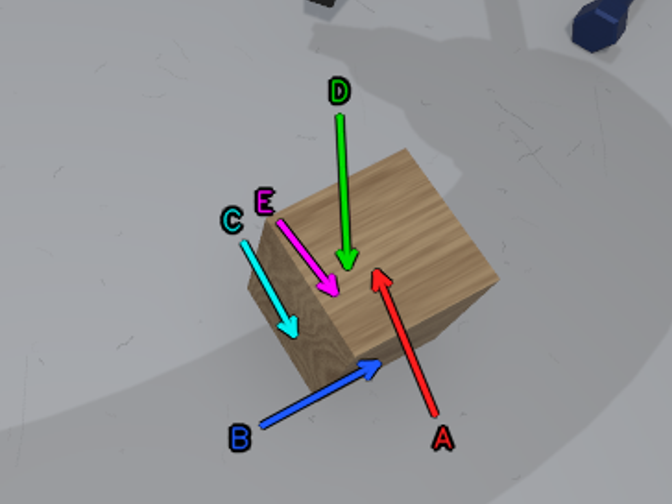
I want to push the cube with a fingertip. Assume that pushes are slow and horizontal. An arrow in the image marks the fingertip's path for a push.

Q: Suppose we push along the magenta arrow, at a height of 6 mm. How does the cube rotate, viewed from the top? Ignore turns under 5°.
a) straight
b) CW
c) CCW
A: a

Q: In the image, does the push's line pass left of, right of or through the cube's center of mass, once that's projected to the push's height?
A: Through it

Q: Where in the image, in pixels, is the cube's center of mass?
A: (358, 284)

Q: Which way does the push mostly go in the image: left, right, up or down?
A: down

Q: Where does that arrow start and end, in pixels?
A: From (280, 222) to (334, 292)
